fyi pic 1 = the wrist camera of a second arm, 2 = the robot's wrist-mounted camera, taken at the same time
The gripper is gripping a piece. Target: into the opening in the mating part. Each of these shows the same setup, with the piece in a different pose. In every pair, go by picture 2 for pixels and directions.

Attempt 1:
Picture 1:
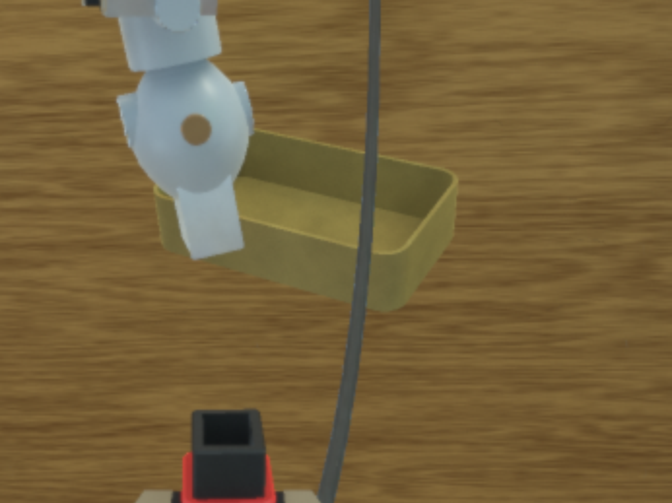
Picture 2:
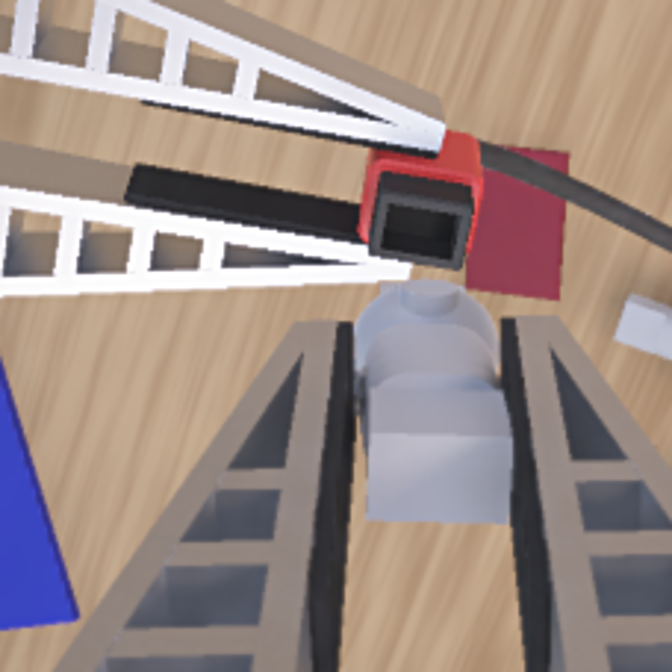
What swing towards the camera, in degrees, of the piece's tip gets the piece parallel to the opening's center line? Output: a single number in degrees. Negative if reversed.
11

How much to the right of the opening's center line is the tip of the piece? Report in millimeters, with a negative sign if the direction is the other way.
0

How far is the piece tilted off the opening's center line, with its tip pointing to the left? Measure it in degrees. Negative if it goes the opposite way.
2

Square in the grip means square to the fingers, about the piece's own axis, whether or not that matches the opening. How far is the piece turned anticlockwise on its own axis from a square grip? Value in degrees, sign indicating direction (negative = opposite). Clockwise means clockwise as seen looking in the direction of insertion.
-4

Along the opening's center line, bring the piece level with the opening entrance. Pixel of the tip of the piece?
x=420, y=218

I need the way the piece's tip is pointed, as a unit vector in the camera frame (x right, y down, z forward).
[-0.05, -0.19, 0.98]

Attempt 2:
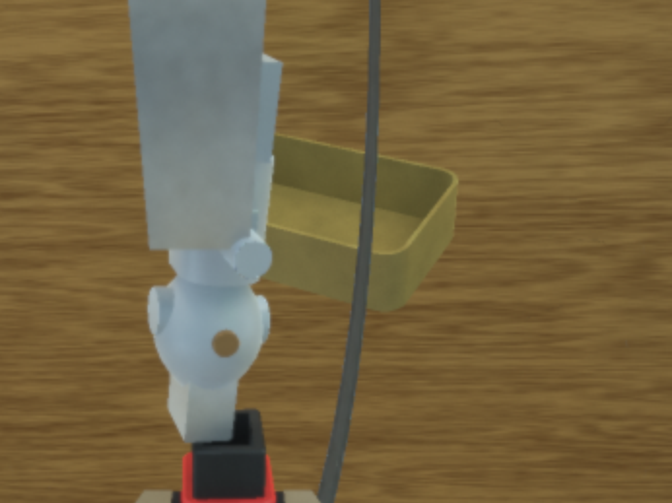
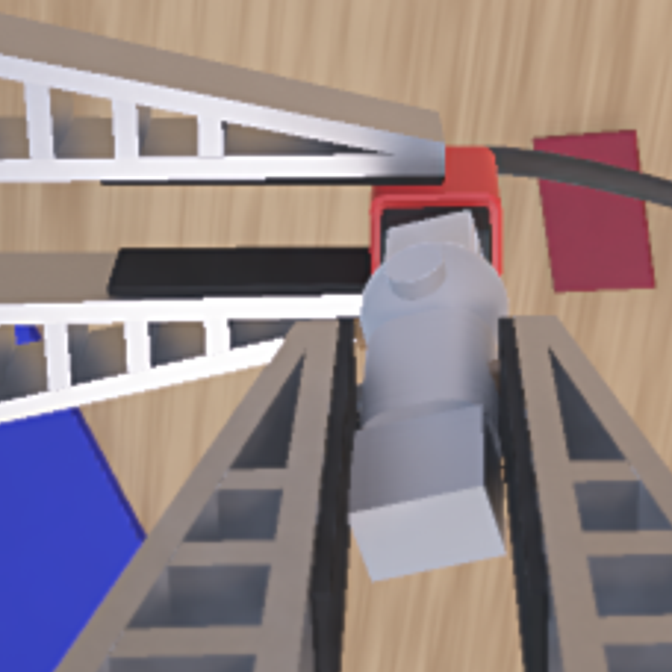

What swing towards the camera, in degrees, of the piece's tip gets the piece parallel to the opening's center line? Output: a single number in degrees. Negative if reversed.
-6

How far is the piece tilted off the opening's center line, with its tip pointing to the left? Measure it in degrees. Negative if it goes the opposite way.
-2

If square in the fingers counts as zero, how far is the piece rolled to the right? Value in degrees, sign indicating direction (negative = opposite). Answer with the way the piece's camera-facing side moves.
-14

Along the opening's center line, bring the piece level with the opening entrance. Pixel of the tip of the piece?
x=436, y=239

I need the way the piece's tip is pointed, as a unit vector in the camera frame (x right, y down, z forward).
[0.01, -0.45, 0.89]

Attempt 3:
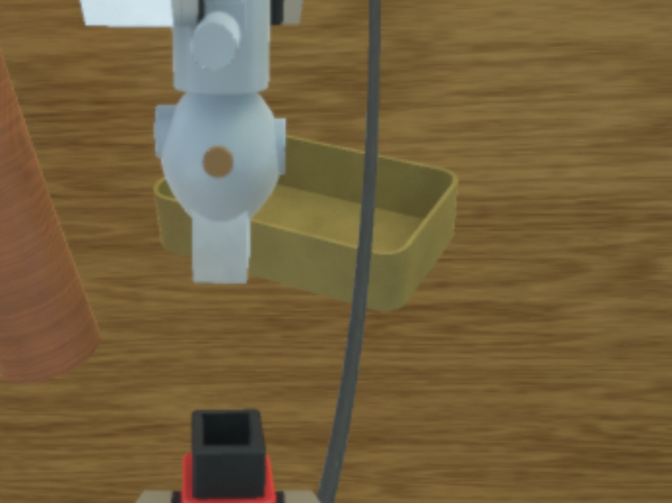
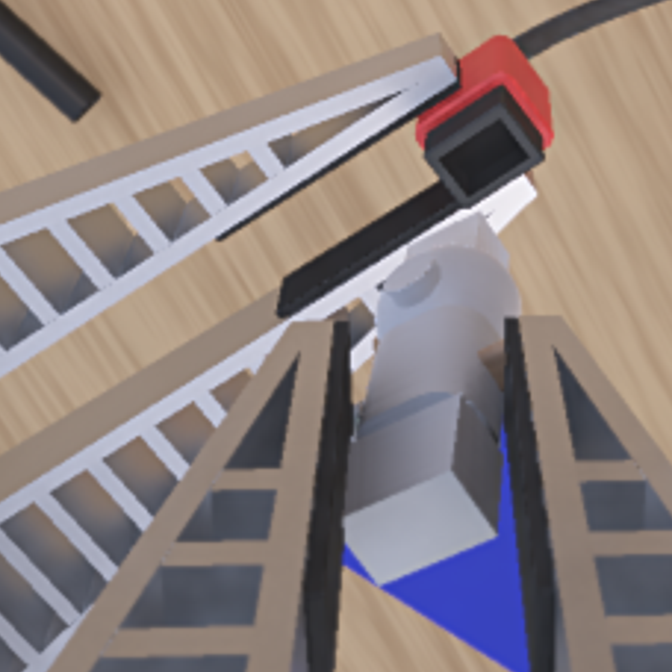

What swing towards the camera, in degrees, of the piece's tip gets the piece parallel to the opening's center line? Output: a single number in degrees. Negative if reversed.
-2

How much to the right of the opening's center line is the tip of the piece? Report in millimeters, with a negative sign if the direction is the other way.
-3

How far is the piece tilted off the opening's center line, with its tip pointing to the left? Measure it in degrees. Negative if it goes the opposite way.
-3

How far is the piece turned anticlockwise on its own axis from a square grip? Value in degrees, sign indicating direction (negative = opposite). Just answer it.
30

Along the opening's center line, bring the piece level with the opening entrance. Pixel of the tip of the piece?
x=462, y=165

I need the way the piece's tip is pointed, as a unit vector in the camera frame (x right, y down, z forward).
[0.08, -0.43, 0.90]

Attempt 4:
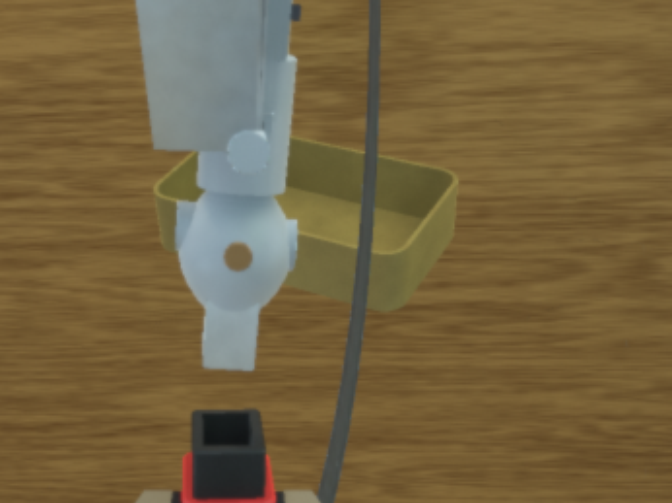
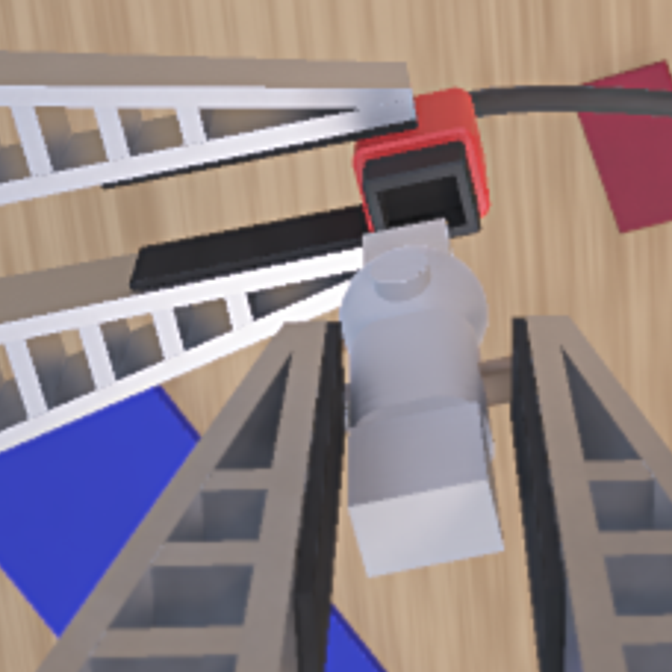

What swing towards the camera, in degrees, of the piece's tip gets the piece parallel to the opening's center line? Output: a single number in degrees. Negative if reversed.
-4

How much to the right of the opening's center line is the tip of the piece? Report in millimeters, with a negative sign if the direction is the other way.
-2

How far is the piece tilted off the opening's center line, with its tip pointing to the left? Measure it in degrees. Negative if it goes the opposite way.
2

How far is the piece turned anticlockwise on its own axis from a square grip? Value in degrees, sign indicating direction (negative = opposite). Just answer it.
11

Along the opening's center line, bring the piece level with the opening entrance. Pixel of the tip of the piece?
x=409, y=210

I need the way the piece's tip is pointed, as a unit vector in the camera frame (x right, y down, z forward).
[-0.06, -0.42, 0.90]

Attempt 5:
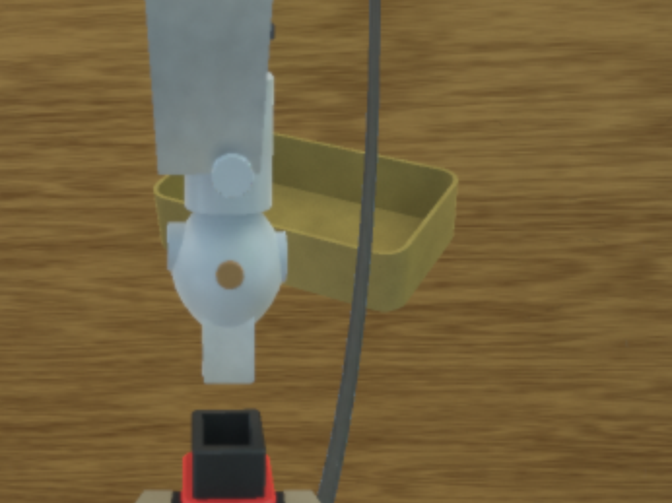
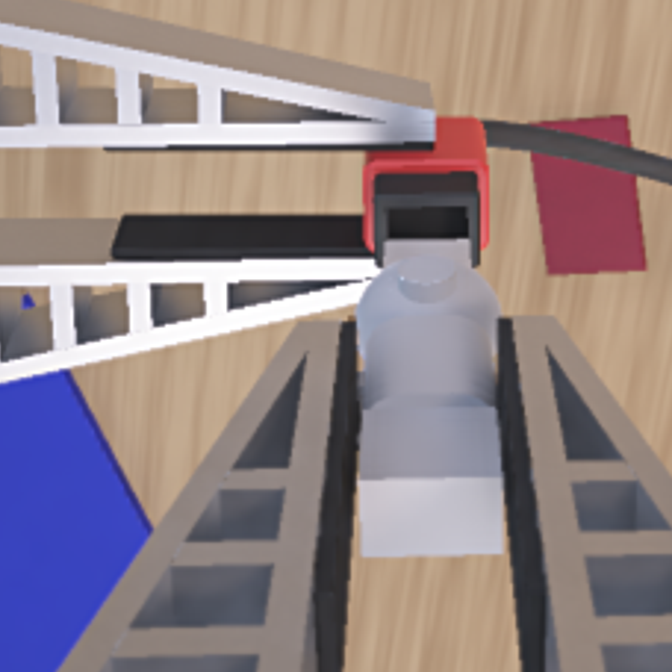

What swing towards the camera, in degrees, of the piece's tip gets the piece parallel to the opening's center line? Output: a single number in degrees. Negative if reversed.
0

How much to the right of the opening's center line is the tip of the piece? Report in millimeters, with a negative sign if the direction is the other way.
0

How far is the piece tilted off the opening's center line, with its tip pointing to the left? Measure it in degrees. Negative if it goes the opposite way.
0

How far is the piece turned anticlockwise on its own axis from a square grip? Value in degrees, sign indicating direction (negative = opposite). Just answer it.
0

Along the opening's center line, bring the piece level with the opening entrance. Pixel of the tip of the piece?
x=427, y=232

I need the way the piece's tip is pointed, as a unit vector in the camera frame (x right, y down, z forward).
[-0.02, -0.37, 0.93]
